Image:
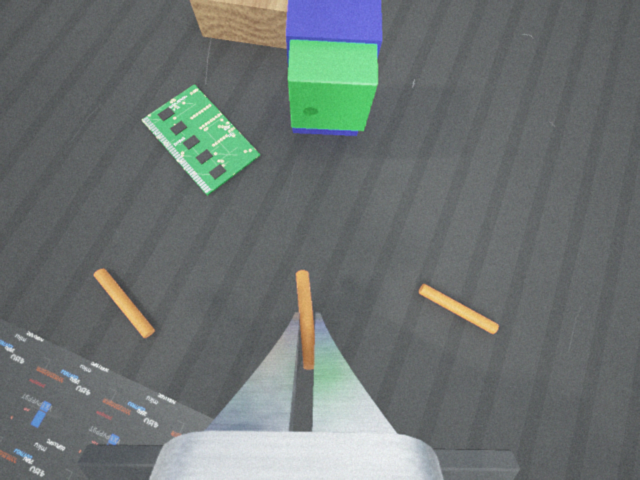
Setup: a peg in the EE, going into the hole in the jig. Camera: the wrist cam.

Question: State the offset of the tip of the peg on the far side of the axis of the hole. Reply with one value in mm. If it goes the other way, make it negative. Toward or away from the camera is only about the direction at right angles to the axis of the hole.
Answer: 26.5
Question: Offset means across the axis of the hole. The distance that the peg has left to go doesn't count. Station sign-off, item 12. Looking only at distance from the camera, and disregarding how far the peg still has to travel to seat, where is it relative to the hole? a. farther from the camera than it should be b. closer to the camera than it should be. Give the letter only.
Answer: a
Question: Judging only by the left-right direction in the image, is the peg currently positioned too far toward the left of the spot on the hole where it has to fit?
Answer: Yes
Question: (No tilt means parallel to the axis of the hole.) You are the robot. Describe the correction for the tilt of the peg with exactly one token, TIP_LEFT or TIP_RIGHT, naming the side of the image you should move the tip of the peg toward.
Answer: TIP_RIGHT
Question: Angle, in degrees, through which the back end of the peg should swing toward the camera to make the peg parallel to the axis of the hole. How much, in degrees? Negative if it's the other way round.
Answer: -24
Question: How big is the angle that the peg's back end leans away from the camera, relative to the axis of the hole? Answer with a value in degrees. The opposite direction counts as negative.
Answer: -24
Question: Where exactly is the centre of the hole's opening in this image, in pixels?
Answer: (310, 112)
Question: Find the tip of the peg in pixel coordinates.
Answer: (302, 273)
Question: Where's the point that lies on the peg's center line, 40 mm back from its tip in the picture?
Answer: (309, 349)
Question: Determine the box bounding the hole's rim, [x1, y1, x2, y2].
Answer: [303, 107, 318, 116]
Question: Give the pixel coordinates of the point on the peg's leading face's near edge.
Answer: (302, 270)
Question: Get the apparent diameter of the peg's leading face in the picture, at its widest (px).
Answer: 12 px
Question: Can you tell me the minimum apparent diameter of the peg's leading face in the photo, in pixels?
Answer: 6 px
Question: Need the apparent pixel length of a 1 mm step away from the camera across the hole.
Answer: 1.2
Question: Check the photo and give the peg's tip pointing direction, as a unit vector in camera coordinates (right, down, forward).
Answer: [-0.11, -0.79, 0.61]
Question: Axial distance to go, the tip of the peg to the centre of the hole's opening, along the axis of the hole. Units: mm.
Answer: 78.8 mm
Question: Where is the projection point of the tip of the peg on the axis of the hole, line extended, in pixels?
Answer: (305, 265)
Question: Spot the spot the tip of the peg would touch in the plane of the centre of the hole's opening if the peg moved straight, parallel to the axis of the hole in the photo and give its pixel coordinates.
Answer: (307, 140)
